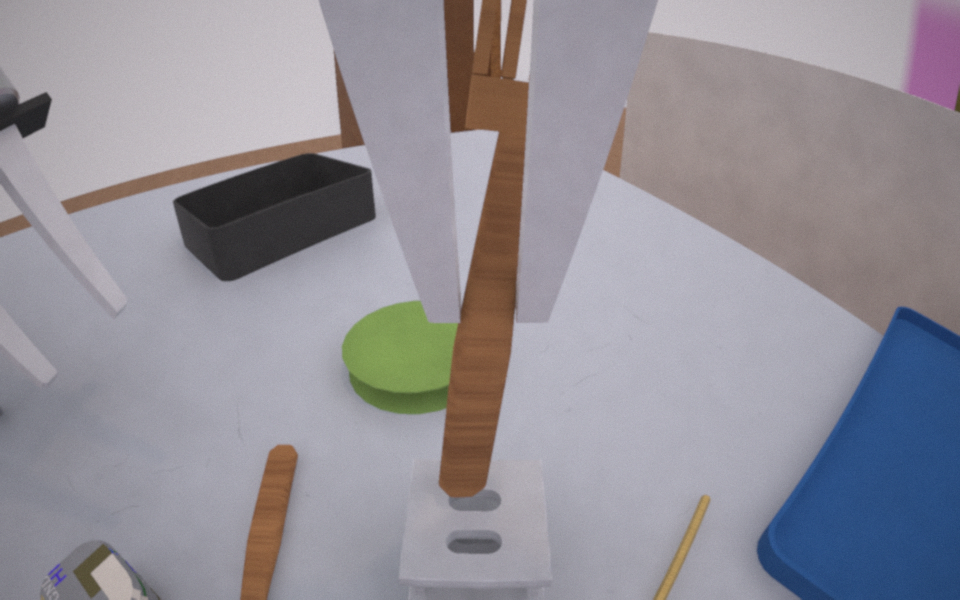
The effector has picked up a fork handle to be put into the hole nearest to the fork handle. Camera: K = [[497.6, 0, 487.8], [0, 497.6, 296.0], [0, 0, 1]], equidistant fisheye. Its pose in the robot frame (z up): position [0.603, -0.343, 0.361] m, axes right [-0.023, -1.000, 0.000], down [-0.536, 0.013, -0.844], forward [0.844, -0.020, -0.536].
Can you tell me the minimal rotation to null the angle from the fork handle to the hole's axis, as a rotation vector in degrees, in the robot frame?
[-8, -7, 0]

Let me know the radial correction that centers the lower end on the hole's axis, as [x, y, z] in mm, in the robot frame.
[-0.1, -3.7, 0.0]

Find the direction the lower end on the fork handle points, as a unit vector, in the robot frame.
[-0.12, 0.13, -0.98]

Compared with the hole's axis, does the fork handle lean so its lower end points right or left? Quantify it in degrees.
8.0° left

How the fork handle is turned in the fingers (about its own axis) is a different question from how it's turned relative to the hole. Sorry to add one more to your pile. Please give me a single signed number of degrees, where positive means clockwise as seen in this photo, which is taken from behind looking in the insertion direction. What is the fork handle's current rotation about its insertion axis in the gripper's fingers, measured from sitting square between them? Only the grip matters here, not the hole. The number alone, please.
-10.2

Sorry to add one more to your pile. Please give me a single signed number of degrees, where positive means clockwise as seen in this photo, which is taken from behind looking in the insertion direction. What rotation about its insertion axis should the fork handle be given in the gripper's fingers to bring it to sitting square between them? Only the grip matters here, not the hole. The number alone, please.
10.2

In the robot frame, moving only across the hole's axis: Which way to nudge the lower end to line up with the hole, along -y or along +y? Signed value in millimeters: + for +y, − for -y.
-3.7

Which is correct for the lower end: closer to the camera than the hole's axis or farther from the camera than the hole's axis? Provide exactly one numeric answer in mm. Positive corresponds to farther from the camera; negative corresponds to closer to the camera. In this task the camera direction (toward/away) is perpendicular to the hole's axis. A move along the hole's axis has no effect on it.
0.3

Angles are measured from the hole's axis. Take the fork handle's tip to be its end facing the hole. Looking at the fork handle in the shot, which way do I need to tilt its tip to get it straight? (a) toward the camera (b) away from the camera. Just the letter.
b

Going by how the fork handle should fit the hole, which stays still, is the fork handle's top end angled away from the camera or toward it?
The top end is angled 6.5 degrees away from the camera.

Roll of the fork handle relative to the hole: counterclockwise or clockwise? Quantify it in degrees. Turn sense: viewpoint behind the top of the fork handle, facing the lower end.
9.8° counterclockwise

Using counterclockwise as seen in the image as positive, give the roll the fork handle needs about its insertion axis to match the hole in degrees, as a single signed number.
-9.8
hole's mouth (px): (474,500)
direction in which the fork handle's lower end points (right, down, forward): [-0.13, 0.90, 0.42]
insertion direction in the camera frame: [0.00, 0.84, 0.54]
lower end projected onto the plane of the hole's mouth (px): (461,499)
